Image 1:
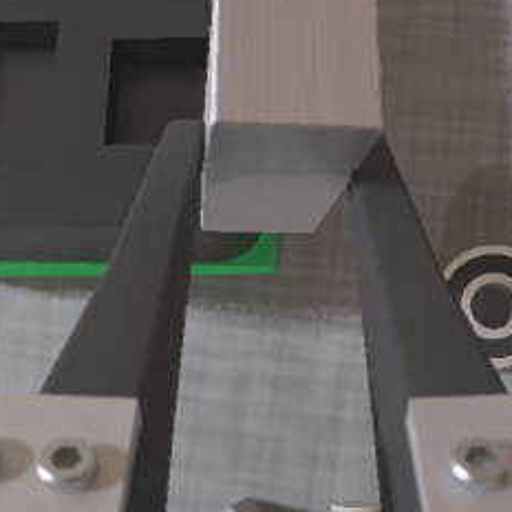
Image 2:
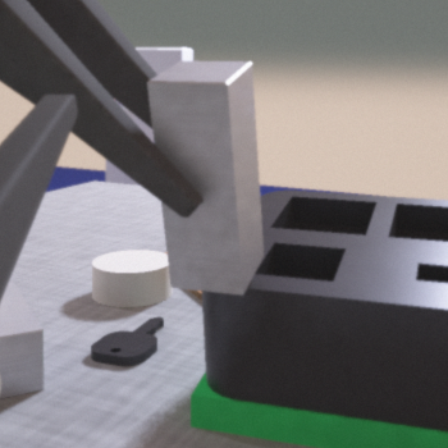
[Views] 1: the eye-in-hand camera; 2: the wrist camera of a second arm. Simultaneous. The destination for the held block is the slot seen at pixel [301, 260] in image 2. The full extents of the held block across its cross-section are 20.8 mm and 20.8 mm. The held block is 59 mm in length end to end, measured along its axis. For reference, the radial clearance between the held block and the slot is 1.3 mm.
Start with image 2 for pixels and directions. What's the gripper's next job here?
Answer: Swing the held block's tail end 5.8 degrees away from the camera, pivoting on its leading end. Shift the held block 24.4 mm right and 12.5 mm away from the camera. Then push it straight in.

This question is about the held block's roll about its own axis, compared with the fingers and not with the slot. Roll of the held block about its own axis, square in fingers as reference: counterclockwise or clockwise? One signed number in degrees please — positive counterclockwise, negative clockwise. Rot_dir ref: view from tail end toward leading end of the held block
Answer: 0.0
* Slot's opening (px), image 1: (164, 89)
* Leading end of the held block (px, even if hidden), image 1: (256, 179)
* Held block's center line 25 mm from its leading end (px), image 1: (270, 137)
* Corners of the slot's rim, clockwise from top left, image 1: (112, 38), (223, 37), (221, 144), (104, 144)
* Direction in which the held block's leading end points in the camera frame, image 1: [-0.10, 0.30, 0.95]
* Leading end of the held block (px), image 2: (219, 272)
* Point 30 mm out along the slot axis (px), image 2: (300, 166)
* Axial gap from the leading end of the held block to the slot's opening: 3.1 mm
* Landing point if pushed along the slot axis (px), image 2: (219, 282)
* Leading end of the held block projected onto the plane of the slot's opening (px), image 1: (257, 183)
